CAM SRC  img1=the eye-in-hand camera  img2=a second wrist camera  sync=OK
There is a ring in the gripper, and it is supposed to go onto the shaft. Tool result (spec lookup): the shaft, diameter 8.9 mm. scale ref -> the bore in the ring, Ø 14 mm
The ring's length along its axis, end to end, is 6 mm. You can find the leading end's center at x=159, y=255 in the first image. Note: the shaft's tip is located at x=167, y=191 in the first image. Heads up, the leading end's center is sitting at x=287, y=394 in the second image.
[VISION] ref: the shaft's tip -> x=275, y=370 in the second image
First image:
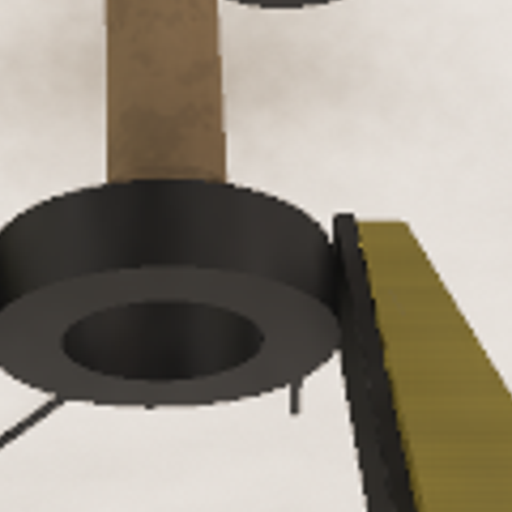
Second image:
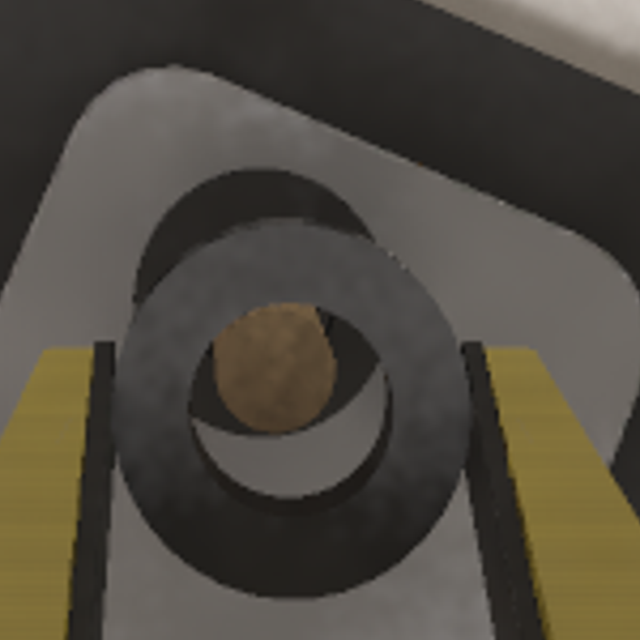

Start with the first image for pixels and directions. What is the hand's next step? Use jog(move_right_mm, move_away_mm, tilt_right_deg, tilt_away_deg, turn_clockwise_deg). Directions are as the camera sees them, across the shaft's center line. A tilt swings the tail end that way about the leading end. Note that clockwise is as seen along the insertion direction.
jog(0.7, 0.9, 0, 0, 0)
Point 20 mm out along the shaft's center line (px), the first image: x=176, y=474
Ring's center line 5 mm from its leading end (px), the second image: x=290, y=406
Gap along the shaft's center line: 5.3 mm
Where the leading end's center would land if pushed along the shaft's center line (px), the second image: x=285, y=382
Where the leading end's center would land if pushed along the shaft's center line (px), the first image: x=157, y=186
